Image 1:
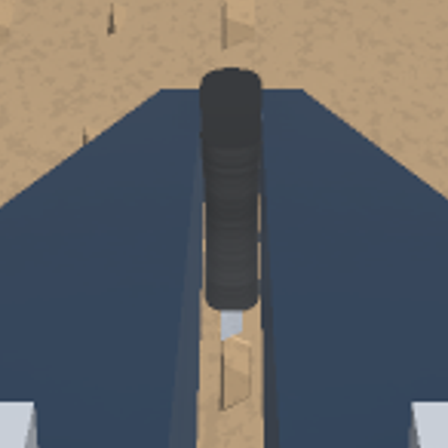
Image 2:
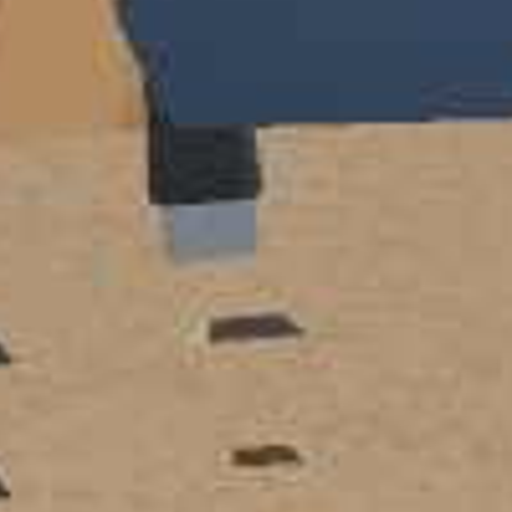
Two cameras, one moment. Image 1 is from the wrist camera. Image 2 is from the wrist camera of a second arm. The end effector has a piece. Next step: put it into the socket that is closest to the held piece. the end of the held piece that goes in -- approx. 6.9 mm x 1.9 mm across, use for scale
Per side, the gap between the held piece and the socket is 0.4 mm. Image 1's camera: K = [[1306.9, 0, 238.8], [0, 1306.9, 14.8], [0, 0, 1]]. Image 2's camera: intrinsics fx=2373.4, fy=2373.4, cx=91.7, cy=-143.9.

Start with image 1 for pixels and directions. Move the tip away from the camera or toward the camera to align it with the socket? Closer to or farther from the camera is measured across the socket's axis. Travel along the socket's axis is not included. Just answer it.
Toward

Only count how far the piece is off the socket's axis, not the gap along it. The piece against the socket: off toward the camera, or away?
away

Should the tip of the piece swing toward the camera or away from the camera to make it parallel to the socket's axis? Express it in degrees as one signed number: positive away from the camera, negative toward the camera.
1

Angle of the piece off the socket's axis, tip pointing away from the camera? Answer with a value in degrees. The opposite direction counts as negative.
-1

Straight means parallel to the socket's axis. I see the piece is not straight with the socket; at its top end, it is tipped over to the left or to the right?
It is tipped to the right.

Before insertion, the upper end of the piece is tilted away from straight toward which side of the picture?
Right
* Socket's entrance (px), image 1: x=235, y=369
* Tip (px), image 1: x=232, y=309
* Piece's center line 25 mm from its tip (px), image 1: x=231, y=125
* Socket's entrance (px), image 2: x=245, y=326
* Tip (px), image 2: x=211, y=253
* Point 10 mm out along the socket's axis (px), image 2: x=237, y=214
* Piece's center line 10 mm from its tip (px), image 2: x=200, y=135
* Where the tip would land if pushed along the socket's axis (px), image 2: x=217, y=329
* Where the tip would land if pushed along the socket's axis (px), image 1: x=235, y=350
